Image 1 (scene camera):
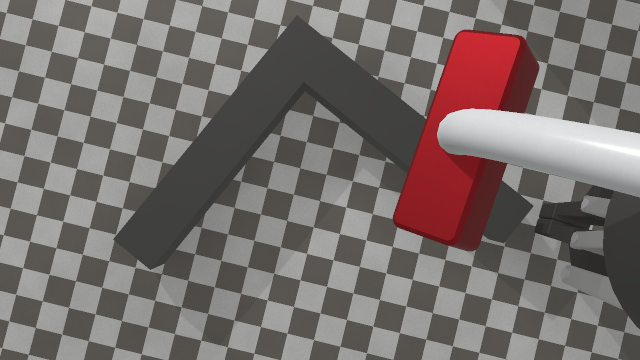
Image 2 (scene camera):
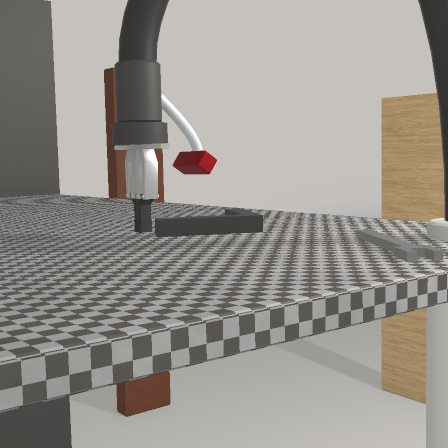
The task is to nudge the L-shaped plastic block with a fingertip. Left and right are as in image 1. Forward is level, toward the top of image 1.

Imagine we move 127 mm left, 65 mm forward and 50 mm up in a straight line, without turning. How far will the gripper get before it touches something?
About 10 mm
